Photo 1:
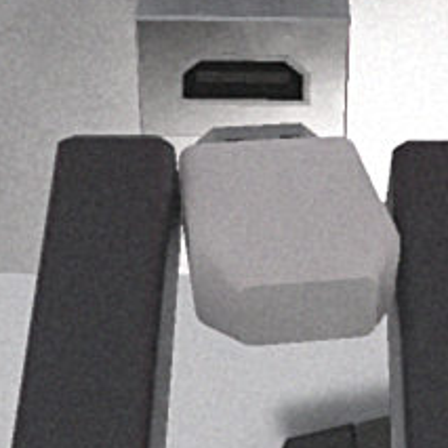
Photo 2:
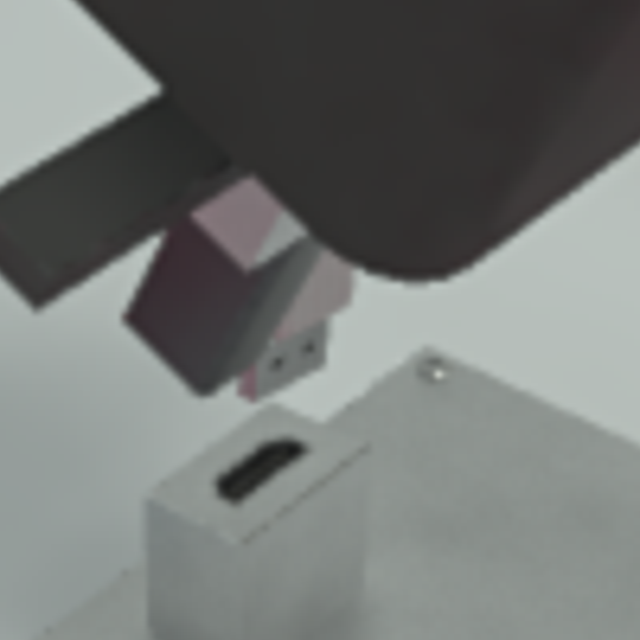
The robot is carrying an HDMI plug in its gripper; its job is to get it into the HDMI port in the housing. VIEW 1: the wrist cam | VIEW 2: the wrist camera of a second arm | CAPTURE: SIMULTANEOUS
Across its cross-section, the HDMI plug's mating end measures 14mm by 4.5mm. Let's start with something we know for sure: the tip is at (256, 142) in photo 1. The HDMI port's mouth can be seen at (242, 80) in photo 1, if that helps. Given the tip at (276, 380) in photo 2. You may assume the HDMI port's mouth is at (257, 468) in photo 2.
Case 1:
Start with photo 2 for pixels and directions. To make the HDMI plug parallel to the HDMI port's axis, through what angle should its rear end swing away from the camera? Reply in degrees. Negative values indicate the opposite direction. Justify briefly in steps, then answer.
Tip at (276, 380)
10 mm back along its center line: (281, 307)
If it were straight, that would be at (276, 314)
The difference has a component of 7.4 px farther from the camera
At about 4.75 px/mm, that's 7.4 / 4.75 = 1.6 mm
Its rear end leans asin(1.6 / 10) = 9° that way, so its tip points closer to the camera
Final answer: -9
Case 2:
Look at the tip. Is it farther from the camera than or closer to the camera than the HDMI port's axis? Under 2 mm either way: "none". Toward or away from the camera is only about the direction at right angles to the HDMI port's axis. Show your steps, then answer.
Photo 2: tip at (276, 380), HDMI port at (257, 468)
Photo 1: tip at (256, 142), HDMI port at (242, 80)
Let g be the gap along the axis, d the offset away from photo 2's camera, and s the offset to the right in photo 2
s ≈ 2.4 mm
In photo 2 it looks 10.9 mm out along the axis: 0.78 g + 0.62 d = 10.9
In photo 1 it looks 6.7 mm out along the axis: 0.42 g - 0.65 d + 0.63 s = 6.7
Solving: g = 13.4 mm, d = 0.7 mm
Final answer: none
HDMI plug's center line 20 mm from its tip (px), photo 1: (283, 229)
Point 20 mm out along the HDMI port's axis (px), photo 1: (234, 160)
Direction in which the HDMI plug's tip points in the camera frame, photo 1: [-0.16, -0.45, 0.88]
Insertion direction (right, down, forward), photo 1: [0.00, -0.50, 0.87]
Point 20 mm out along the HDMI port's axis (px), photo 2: (256, 340)
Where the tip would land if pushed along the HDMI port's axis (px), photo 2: (276, 464)
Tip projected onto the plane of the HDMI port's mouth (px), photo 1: (260, 90)
